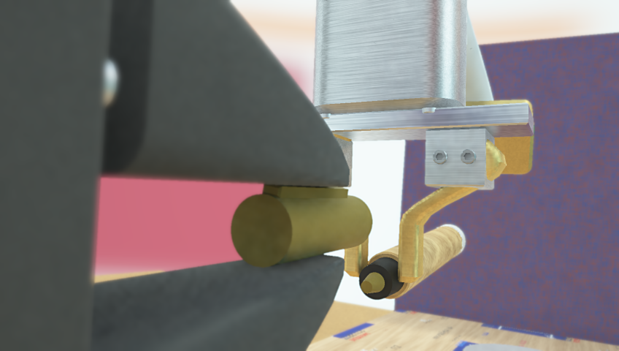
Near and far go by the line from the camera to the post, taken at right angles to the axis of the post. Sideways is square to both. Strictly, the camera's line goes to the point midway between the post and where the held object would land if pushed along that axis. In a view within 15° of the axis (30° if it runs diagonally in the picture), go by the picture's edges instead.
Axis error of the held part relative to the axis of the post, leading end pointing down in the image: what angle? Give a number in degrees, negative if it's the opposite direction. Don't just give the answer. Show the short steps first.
Leading end at x=348, y=221
30 mm back along its center line: x=299, y=226
If it were straight, that would be at x=299, y=231
The difference has a component of 5.0 px up in the image
At about 4.17 px/mm, that's 5.0 / 4.17 = 1.2 mm
Its tail end leans asin(1.2 / 30) = 2° that way, so its leading end points down in the image
So: 2
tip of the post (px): x=366, y=287
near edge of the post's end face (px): x=371, y=285
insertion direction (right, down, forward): [0.46, 0.00, 0.89]
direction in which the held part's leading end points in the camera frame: [0.46, 0.04, 0.89]
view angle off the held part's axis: 23°
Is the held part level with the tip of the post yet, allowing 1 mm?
no
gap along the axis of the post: 6.2 mm
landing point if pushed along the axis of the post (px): x=356, y=219
